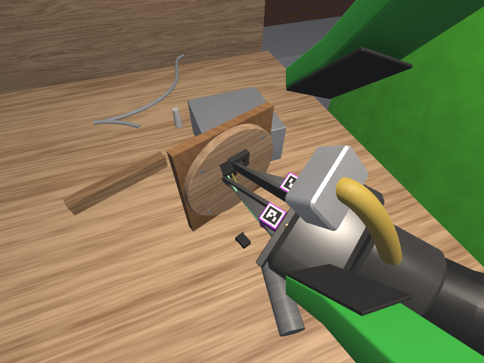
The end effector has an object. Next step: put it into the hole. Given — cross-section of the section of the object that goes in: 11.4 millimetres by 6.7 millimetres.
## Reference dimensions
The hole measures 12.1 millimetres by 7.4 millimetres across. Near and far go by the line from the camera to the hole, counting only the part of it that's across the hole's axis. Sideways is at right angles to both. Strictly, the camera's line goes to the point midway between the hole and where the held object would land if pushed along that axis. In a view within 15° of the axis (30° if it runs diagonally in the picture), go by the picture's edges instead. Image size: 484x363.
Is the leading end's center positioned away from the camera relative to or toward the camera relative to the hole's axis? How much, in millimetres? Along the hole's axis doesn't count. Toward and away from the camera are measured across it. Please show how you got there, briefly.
Leading end at (225, 164), hole at (240, 163)
Gap along the axis ≈ 2.8 mm
Pushed straight in, it lands at (223, 162)
Its miss has a component of 13.1 px toward the camera
Scale that way ≈ 0.53 px/mm
Offset = 13.1 / 0.53 = 24.7 mm
Final answer: 24.7 mm toward
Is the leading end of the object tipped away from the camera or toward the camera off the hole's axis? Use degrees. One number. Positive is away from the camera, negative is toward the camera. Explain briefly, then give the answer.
Leading end at (225, 164)
10 mm back along its center line: (228, 170)
If it were straight, that would be at (231, 170)
The difference has a component of 1.5 px toward the camera
At about 0.56 px/mm, that's 1.5 / 0.56 = 2.7 mm
Its tail end leans asin(2.7 / 10) = 16° that way, so its leading end points away from the camera
Final answer: +16
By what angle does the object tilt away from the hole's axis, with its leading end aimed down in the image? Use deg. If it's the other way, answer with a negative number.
-15
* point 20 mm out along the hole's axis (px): (252, 174)
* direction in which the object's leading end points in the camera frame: [-0.32, -0.66, 0.68]
